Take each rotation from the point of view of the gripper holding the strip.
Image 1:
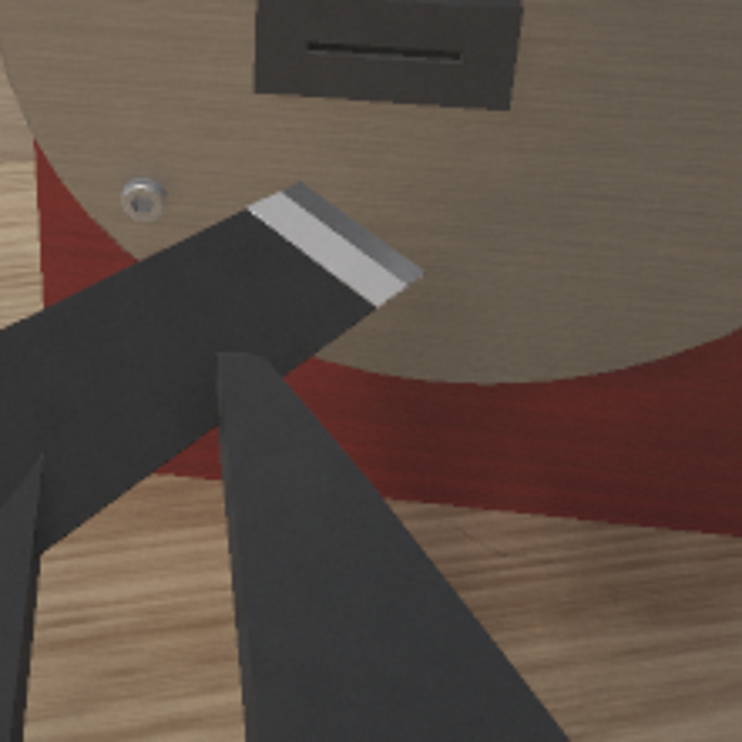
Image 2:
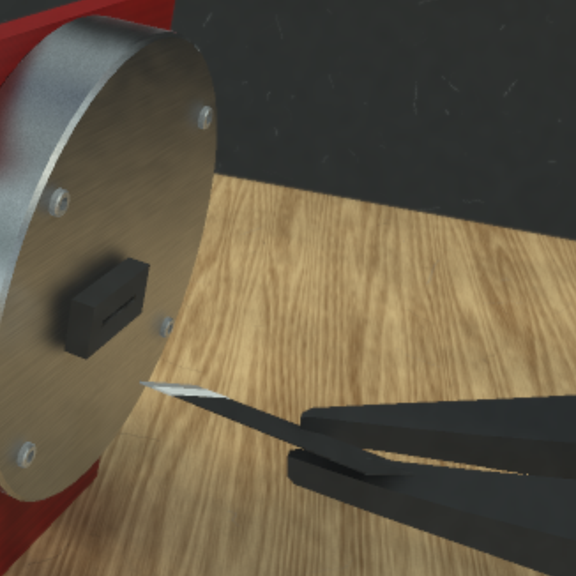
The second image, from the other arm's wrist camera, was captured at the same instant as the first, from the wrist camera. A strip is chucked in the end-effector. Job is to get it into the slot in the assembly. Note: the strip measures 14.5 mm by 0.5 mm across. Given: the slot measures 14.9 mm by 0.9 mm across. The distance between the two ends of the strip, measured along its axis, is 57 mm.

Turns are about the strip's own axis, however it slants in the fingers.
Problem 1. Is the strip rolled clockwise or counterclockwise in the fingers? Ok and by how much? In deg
25° clockwise
